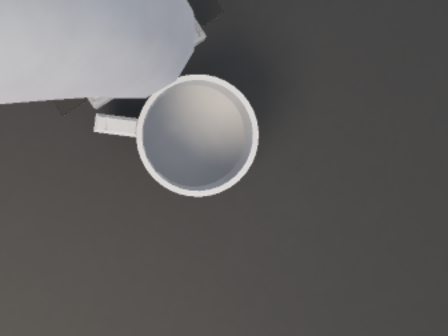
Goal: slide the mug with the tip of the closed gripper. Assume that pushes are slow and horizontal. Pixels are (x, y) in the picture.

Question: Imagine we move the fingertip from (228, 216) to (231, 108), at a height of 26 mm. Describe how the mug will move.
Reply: It slides, and turns counterclockwise by about 50° (seen from above).
